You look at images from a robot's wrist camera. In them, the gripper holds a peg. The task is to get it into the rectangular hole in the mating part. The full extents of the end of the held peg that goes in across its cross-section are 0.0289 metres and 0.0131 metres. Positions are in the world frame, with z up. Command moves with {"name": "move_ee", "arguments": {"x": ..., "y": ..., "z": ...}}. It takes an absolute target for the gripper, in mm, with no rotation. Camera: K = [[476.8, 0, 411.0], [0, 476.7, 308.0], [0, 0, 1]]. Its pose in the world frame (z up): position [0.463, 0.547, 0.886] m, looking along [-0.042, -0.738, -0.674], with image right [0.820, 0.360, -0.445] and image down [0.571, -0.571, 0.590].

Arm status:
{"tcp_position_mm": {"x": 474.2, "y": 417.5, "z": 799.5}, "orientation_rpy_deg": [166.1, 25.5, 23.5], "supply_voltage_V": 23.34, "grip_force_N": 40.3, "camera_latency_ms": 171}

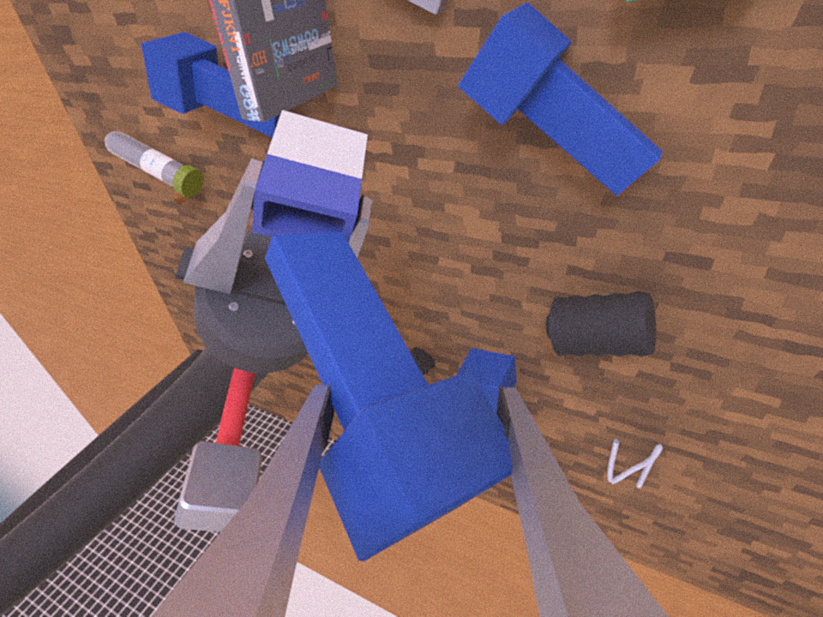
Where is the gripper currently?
{"x": 474.2, "y": 417.5, "z": 799.5}
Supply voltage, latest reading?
23.34 V
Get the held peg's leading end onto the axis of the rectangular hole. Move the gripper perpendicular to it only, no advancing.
{"name": "move_ee", "arguments": {"x": 472.0, "y": 420.5, "z": 800.6}}
